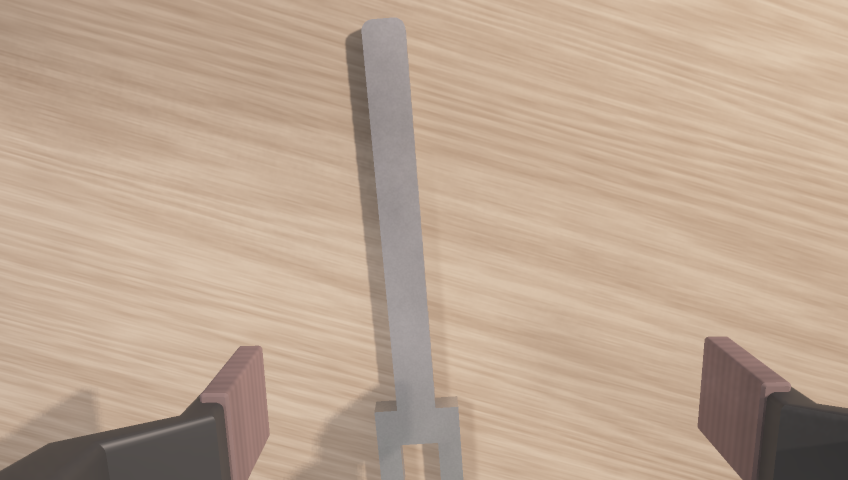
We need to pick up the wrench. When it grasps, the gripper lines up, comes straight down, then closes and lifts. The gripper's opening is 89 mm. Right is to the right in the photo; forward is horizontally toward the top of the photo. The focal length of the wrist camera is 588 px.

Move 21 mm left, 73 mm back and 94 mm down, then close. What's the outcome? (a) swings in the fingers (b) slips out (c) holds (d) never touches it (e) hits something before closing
c

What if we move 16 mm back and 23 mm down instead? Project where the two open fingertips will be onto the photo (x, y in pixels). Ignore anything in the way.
[294, 408] and [652, 402]

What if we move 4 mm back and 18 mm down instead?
[287, 374] and [664, 367]
